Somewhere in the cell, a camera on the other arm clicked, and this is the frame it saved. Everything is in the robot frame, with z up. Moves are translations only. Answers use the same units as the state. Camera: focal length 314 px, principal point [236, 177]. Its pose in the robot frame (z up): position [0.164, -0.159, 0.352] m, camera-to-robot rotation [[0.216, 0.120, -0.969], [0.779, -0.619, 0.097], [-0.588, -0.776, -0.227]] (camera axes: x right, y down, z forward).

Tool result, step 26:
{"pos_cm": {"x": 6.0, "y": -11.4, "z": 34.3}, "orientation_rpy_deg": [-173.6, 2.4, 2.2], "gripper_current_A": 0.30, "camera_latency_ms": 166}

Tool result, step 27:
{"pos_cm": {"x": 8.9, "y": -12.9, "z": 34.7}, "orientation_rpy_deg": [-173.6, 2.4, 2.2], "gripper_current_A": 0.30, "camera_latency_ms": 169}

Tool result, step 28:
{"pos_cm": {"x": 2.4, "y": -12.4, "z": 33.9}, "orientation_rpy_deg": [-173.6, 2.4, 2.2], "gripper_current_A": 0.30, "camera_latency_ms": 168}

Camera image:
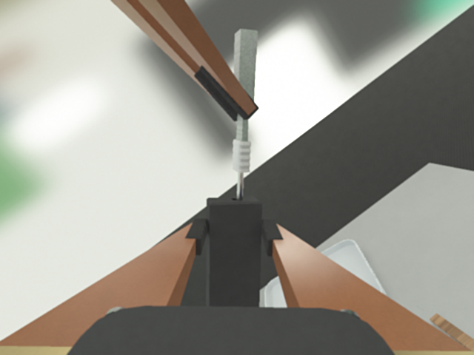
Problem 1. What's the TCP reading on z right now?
33.9
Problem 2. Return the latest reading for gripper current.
0.30 A
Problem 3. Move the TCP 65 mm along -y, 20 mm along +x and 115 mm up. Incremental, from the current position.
{"x": 2.0, "y": -6.5, "z": 11.5}
